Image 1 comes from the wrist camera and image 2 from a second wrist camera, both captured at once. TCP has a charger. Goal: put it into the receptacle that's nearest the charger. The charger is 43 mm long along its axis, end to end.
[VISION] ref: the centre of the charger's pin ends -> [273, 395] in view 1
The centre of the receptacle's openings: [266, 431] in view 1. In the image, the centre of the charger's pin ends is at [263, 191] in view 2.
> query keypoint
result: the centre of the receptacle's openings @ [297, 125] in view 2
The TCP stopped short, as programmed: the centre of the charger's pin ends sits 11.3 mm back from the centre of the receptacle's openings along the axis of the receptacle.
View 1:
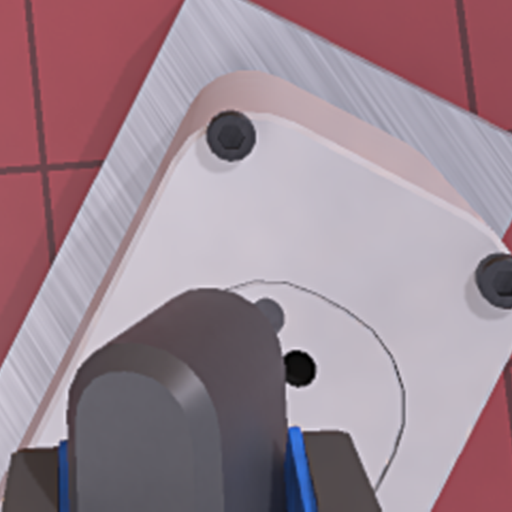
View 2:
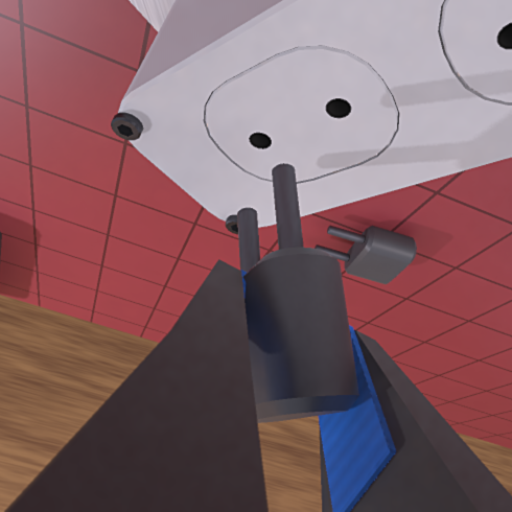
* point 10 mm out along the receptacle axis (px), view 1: [268, 469]
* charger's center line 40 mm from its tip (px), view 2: [280, 401]
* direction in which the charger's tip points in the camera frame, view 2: [-0.07, -0.90, 0.43]
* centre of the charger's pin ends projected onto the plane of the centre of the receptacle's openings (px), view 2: [272, 151]
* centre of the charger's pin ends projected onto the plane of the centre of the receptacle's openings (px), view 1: [270, 358]
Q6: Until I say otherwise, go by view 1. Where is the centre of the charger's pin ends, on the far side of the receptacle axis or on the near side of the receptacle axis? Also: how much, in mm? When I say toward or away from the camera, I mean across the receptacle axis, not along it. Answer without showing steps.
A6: near side, 9.6 mm
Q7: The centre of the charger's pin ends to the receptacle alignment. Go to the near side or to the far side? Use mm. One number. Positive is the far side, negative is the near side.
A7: 9.6
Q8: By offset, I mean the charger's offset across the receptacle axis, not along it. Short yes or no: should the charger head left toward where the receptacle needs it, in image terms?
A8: Yes
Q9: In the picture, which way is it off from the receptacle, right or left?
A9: right
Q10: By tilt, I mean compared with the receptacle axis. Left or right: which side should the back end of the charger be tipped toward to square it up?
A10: Right
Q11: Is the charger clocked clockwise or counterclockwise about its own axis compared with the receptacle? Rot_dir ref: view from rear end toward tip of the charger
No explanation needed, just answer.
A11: counterclockwise
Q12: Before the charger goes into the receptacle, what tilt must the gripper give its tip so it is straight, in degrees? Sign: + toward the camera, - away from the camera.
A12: +5.0°
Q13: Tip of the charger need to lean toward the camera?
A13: Yes
